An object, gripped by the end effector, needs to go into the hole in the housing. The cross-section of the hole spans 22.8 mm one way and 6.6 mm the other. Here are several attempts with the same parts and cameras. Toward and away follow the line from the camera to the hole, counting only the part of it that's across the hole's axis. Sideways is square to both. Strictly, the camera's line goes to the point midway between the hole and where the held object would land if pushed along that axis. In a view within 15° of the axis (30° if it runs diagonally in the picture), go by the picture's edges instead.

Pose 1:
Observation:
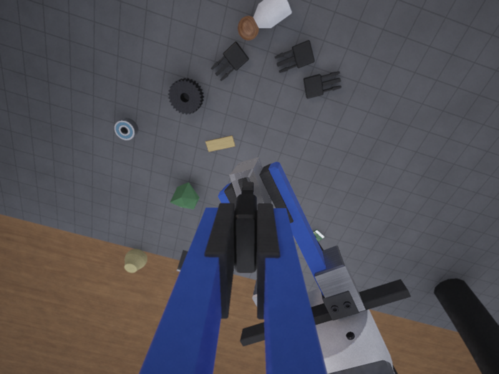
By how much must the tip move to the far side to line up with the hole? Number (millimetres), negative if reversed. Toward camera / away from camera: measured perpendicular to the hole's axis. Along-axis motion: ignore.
-0.1
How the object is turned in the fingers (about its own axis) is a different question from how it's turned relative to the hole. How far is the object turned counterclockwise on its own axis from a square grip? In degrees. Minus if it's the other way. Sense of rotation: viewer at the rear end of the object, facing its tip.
0
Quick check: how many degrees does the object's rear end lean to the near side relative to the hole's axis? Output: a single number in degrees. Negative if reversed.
-1
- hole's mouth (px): [249, 197]

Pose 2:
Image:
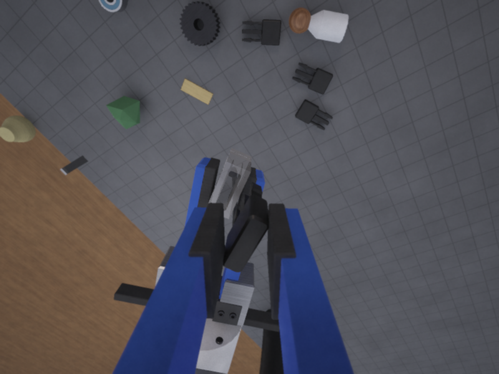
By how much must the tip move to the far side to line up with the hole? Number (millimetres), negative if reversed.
-2.7
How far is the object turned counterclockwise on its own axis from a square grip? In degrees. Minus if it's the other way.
-27
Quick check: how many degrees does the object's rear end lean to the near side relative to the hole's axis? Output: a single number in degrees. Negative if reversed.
0
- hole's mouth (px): [227, 191]

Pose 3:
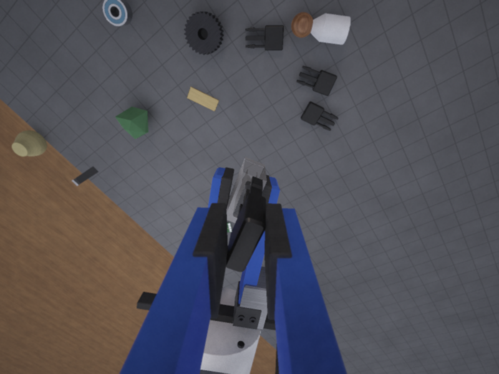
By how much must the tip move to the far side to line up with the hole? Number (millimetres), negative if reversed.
5.7
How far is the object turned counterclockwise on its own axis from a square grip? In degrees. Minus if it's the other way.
-21
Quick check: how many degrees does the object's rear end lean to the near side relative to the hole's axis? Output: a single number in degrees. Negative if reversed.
-6
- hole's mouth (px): [244, 200]

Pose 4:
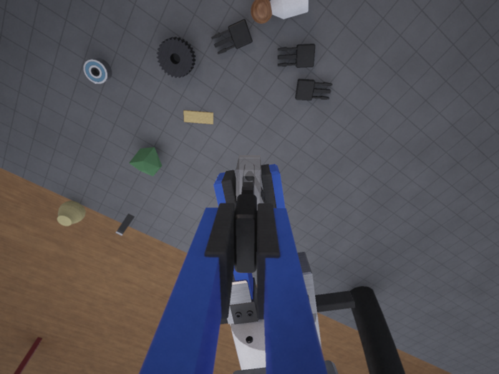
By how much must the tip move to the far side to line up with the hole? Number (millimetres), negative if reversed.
0.0
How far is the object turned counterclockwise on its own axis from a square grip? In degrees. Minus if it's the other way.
0
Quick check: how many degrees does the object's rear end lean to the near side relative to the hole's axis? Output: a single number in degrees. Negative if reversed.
0
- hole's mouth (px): [248, 195]

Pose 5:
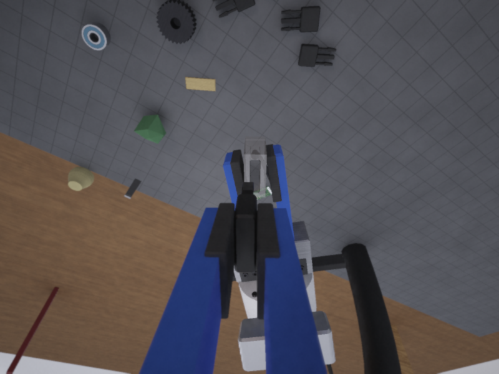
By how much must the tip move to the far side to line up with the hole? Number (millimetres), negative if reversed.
0.1
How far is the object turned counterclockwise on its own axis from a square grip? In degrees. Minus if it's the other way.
0
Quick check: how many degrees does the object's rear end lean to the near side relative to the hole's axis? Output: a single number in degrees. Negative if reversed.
9
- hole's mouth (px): [255, 176]
